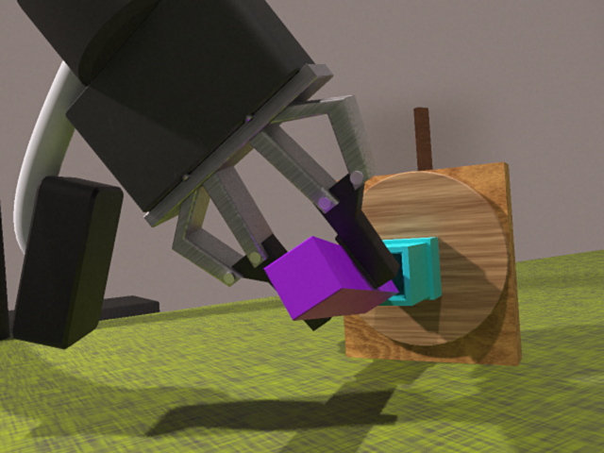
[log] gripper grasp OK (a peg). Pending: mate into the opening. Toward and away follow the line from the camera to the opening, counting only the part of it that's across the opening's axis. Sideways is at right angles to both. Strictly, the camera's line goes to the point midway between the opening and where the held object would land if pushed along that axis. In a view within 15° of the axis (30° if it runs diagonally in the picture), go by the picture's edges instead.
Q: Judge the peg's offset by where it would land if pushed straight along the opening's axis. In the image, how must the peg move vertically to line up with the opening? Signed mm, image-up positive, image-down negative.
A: +2.7 mm
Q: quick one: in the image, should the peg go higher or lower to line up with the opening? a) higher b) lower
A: a
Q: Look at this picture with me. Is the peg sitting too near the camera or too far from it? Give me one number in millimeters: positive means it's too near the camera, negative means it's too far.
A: -4.5 mm
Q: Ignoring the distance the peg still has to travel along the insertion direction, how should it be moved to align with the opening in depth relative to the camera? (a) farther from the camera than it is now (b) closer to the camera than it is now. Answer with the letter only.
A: b
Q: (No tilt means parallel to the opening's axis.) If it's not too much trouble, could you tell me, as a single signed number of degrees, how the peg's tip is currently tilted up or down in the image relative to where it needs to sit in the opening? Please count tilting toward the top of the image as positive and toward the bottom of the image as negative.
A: -5°
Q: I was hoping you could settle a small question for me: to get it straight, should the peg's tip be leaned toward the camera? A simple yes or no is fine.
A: Yes
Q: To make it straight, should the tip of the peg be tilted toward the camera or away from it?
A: The tip should be tilted 10° toward the camera.
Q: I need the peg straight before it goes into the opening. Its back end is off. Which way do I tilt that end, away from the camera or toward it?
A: Away from the camera.
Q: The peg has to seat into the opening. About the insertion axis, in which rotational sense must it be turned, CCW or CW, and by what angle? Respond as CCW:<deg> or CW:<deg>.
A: CW:31
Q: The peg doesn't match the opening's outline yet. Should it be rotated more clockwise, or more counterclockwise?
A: It should be rotated more clockwise.
